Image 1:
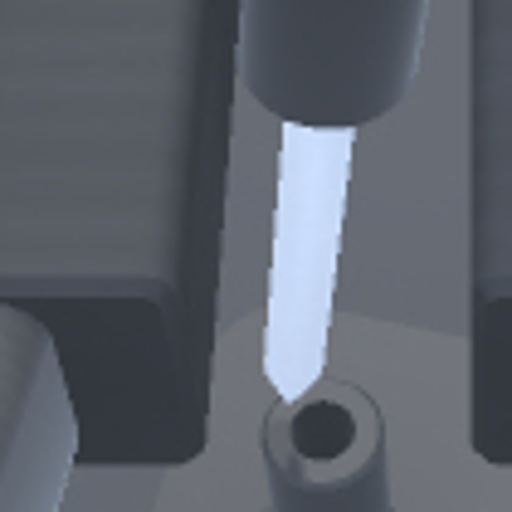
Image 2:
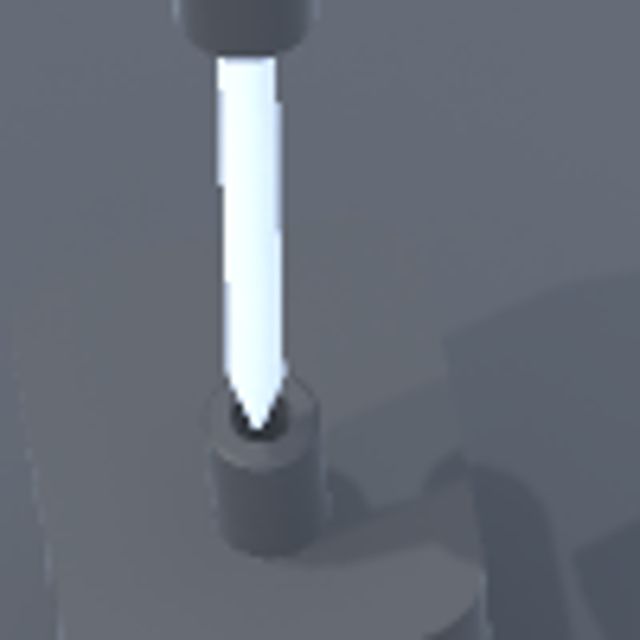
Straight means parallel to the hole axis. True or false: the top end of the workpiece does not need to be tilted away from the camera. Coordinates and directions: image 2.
True
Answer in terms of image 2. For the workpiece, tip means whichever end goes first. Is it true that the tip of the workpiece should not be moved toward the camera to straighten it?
Yes
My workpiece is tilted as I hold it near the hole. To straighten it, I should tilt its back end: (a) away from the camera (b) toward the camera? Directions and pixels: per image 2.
b
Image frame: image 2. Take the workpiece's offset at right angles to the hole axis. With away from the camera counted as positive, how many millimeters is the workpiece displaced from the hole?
-2.2 mm
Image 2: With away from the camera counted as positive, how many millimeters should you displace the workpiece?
2.2 mm
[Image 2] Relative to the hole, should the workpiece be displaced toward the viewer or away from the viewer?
Away from the viewer
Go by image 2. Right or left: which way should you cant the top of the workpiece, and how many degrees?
Left, 3 degrees
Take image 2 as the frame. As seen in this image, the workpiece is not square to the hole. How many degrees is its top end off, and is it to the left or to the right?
3 degrees, to the right
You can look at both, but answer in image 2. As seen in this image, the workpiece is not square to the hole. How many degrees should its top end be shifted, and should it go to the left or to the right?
3 degrees, to the left
